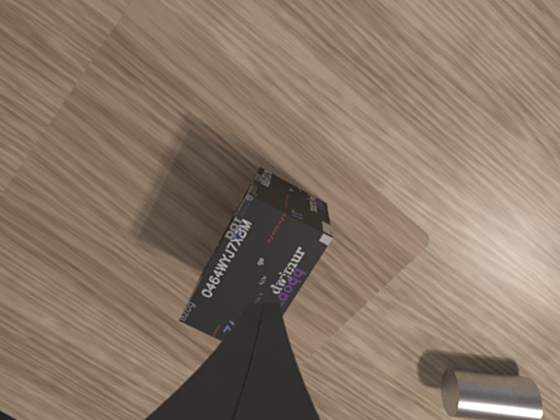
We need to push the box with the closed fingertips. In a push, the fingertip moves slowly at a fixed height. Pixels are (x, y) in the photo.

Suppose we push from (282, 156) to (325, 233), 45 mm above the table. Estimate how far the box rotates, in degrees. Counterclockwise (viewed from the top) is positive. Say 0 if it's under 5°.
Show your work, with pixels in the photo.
In the photo, it goes mostly down.
The center of mass is at (258, 257). Projected to the push's height, it's at (256, 263).
The push's line passes right of the center of mass.
Pushing down, right of the center of mass, turns it clockwise.
Answer: -22
